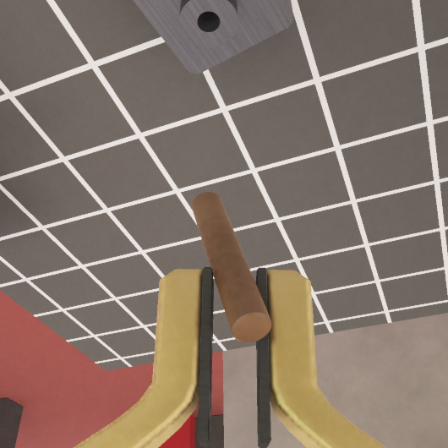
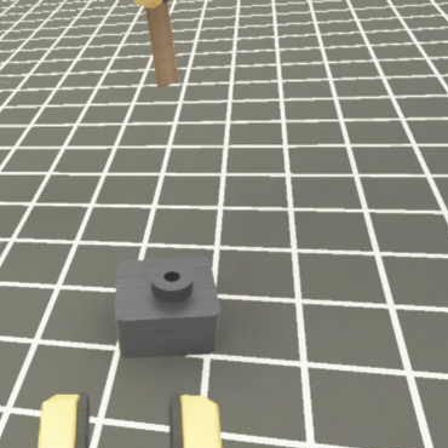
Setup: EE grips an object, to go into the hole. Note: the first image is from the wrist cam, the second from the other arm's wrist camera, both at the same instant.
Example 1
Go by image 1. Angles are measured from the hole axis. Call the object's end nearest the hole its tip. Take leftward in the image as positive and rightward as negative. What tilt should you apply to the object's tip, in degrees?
-11°
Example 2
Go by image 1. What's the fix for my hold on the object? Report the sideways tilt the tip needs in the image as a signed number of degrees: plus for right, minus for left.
11°
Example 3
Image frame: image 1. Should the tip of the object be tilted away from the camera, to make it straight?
No
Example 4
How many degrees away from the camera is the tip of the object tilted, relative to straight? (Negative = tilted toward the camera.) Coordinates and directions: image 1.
17°
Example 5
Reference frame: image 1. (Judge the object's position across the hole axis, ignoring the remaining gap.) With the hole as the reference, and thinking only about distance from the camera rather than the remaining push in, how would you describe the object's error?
Closer to the camera than the target
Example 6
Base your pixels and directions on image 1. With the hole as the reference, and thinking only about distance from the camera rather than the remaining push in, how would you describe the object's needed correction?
Further from the camera
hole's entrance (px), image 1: x=208, y=21
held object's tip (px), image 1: x=206, y=204
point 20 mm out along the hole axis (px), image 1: x=208, y=67
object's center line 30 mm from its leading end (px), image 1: x=245, y=311
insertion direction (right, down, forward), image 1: [0.01, -0.78, 0.62]
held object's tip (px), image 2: x=168, y=85
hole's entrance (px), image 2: x=172, y=276
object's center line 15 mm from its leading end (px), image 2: x=158, y=19
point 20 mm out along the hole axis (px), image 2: x=172, y=230
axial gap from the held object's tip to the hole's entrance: 65.4 mm
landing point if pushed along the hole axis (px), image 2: x=168, y=275
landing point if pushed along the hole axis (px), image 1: x=208, y=16
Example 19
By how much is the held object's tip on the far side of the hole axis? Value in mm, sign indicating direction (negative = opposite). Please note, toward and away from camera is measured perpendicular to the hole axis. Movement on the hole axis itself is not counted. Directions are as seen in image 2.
0.6
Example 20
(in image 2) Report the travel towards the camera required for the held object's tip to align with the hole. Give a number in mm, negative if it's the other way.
0.6
